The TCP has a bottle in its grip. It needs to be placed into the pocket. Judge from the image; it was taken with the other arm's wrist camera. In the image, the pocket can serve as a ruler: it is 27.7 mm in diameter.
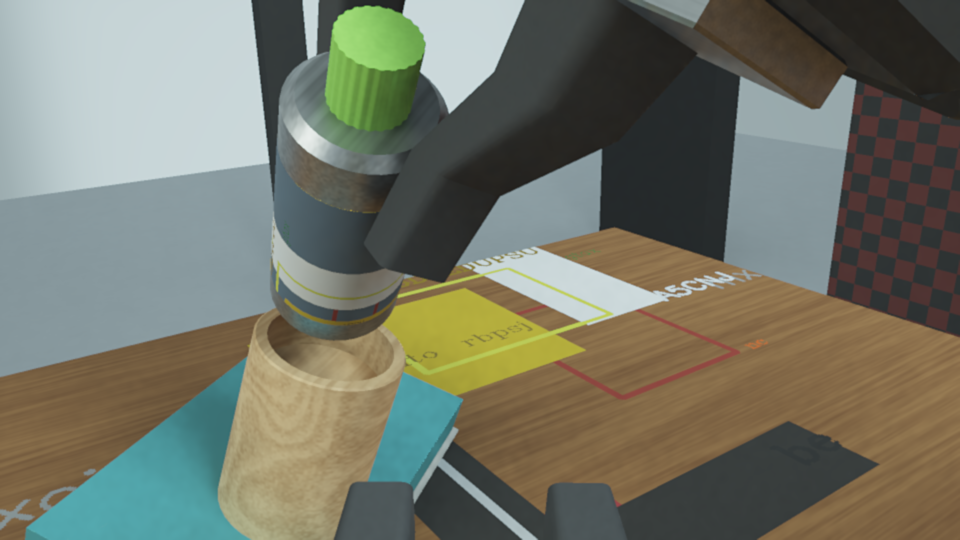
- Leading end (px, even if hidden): (334, 289)
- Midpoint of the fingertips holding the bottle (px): (356, 202)
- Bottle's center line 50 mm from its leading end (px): (364, 123)
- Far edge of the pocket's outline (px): (340, 311)
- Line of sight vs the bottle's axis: 32 degrees
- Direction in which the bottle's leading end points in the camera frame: [-0.24, 0.54, 0.80]
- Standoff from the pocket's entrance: 13.5 mm
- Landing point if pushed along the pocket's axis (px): (319, 343)
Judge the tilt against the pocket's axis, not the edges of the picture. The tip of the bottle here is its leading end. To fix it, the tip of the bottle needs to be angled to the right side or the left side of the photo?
It needs to be angled to the left side.
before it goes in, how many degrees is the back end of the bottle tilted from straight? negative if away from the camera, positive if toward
+30°
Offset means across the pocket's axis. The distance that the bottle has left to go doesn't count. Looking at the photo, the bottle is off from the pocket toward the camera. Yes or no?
Yes
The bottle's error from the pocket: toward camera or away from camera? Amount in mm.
Toward camera, 1.5 mm.
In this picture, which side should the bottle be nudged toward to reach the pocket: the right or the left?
It should be nudged toward the right.
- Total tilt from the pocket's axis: 30 degrees
